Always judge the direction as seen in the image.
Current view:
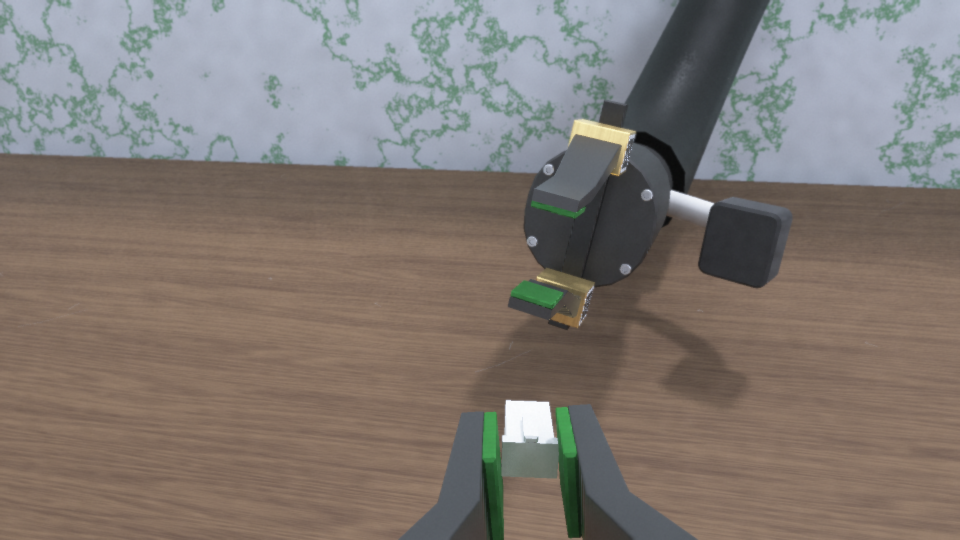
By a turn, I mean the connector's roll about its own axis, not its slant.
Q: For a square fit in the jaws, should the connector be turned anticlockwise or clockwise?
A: Anticlockwise
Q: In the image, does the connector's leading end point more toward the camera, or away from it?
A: Away
